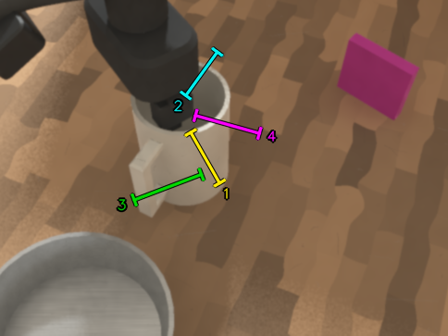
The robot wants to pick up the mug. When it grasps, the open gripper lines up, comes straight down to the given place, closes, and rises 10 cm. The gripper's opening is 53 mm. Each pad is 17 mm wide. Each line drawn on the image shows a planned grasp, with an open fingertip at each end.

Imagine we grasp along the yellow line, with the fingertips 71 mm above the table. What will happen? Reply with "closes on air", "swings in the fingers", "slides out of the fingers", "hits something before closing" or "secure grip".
secure grip
